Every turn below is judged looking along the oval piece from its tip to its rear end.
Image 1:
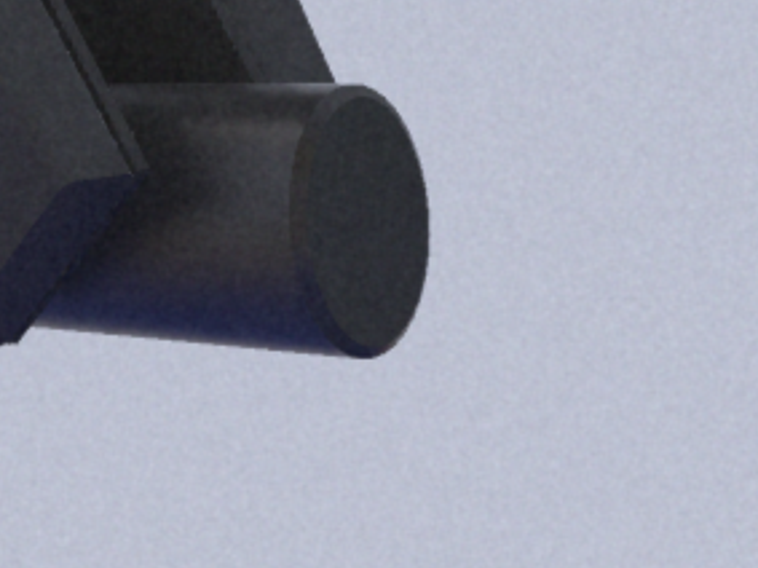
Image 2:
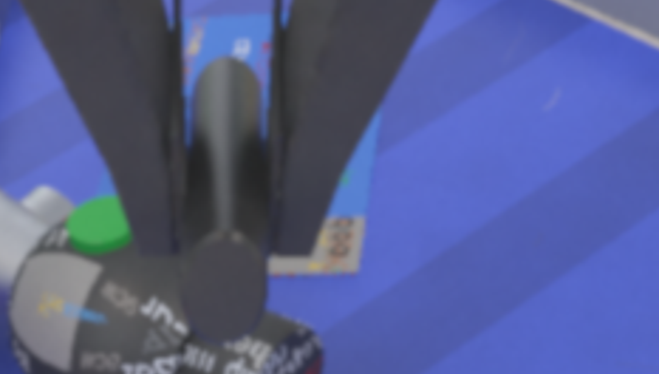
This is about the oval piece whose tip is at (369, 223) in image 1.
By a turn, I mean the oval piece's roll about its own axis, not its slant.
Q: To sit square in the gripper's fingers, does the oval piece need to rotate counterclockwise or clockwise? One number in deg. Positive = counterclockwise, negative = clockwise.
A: -1
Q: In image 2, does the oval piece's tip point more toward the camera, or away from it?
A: away
